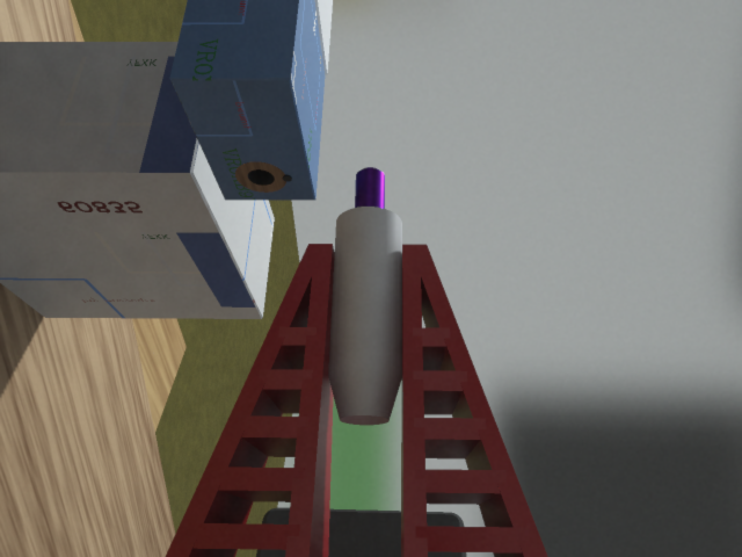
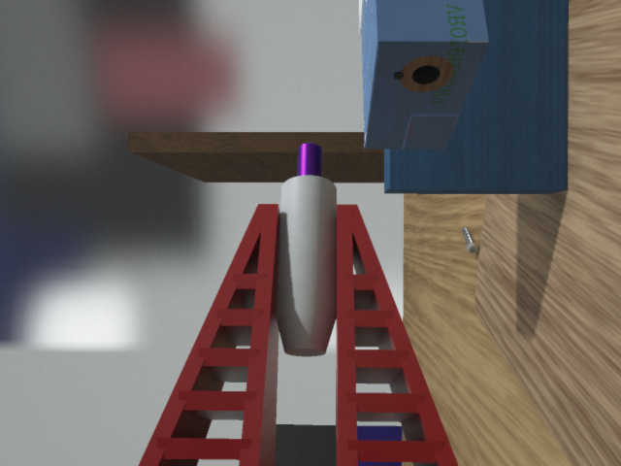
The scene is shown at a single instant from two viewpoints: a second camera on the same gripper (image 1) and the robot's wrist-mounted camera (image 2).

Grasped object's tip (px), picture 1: [370, 173]
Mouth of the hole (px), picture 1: [261, 177]
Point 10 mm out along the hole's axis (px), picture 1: [256, 216]
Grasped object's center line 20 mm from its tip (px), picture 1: [368, 268]
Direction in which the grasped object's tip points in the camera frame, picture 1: [0.01, -0.91, 0.41]
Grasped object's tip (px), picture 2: [310, 147]
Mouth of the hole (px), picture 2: [426, 74]
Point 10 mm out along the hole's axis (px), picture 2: [429, 114]
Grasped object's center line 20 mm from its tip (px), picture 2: [308, 226]
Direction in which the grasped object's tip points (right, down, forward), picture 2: [0.01, -0.91, 0.41]
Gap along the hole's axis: 8.8 mm
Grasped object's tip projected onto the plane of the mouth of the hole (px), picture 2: [310, 114]
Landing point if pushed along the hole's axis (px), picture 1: [371, 136]
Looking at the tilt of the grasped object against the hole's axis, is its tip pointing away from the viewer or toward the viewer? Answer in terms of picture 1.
Toward
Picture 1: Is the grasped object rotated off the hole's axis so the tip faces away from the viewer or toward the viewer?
Toward
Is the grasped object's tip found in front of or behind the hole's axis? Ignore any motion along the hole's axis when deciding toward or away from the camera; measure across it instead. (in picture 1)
In front
